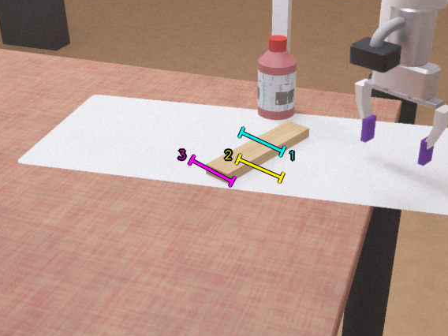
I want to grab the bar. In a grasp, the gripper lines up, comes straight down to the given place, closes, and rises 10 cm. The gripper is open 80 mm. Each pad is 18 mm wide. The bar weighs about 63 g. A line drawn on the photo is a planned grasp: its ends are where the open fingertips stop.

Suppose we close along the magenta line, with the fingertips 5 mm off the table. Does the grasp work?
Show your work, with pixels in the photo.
Open fingertips: (191, 160) and (232, 181)
Way in: clear.
The fingers overlap it by 9 mm from their tips.
Width at the pads: 38 mm
Once gripped, the pads press on it head-on.
Weight: about 63 g
Center of mass: (260, 149), 85 mm horizontally from the middle of where it's gripped
The pads can hold that.
Answer: Yes
